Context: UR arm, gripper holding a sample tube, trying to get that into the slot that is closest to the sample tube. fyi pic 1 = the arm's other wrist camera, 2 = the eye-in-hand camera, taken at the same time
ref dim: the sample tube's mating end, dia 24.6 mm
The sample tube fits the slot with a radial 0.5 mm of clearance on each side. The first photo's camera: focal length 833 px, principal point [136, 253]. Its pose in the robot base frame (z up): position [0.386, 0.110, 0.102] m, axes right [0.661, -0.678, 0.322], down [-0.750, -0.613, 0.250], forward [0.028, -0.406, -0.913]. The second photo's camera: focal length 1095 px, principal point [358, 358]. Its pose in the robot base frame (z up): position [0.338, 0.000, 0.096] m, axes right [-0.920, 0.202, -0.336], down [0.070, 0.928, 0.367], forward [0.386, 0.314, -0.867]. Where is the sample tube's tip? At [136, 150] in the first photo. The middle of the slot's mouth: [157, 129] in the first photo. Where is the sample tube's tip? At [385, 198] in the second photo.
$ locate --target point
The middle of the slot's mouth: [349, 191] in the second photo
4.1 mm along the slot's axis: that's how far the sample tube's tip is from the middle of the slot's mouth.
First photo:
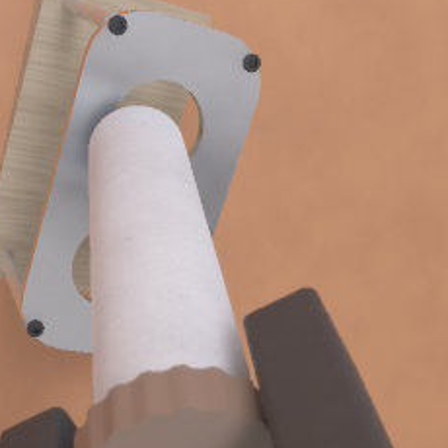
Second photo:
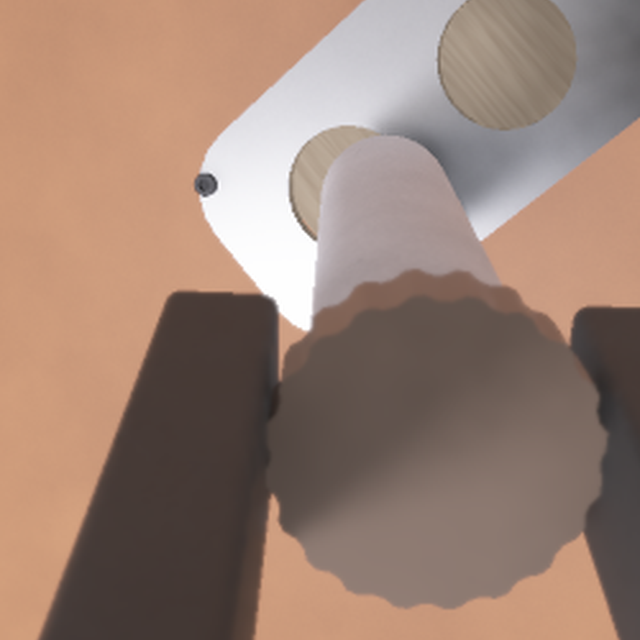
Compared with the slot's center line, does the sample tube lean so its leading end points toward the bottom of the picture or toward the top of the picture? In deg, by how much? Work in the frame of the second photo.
1 deg up
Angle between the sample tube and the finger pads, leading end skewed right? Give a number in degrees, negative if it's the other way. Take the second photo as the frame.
0
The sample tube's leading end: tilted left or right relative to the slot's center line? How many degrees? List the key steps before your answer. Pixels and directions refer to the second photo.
Leading end at [385, 198]
50 mm back along its center line: [397, 264]
If it were straight, that would be at [311, 253]
The difference has a component of 84.0 px right
At about 6.49 px/mm, that's 84.0 / 6.49 = 12.9 mm
Its rear end leans asin(12.9 / 50) = 15° that way, so its leading end points left
Final answer: 15 deg left
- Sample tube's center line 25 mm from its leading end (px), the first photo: [142, 191]
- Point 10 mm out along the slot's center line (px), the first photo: [170, 138]
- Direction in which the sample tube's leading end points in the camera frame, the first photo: [-0.06, -0.49, 0.87]
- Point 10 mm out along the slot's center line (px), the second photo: [336, 199]
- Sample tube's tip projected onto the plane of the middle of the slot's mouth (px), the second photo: [390, 195]
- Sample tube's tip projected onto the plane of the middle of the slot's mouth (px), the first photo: [131, 146]
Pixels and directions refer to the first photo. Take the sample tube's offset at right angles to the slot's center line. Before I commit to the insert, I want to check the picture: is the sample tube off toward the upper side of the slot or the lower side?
It's off toward the lower side in the picture.
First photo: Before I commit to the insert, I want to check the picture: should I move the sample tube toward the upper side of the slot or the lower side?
Move it toward the upper side in the picture.
